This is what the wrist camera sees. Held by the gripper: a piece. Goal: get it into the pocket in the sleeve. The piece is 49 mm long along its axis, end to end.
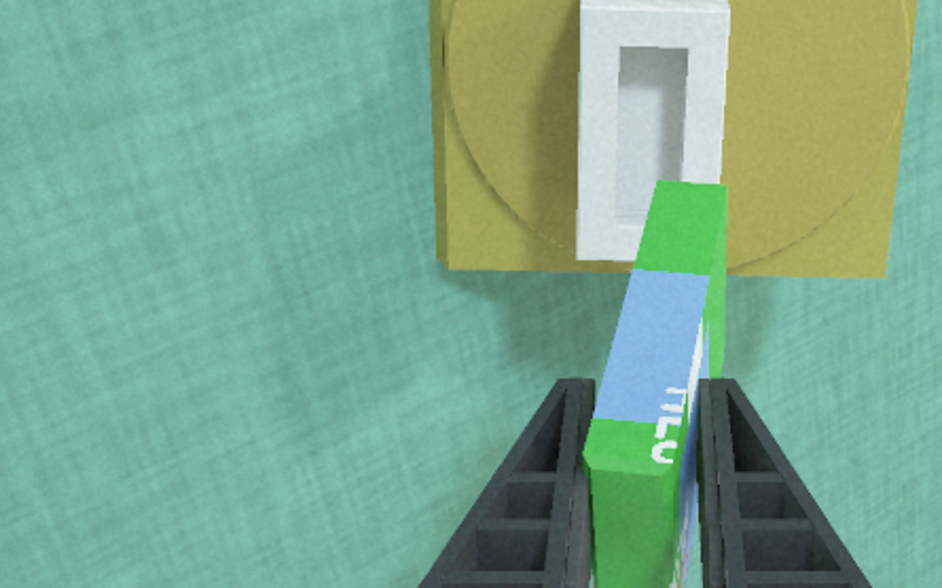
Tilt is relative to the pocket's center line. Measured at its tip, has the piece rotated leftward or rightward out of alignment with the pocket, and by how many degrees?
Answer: Rightward, 11.3°

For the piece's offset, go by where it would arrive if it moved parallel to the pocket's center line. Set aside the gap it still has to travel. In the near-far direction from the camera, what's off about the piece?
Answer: It's too far from the camera.

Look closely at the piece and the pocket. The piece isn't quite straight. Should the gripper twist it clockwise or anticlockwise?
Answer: clockwise

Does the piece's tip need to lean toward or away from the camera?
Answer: It needs to lean away from the camera.

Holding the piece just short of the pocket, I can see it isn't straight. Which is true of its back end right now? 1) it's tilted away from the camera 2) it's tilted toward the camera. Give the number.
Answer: 1

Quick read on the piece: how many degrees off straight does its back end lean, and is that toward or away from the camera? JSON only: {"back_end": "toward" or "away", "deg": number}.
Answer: {"back_end": "away", "deg": 11.2}

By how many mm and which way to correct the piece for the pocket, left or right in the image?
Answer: 4.4 mm left
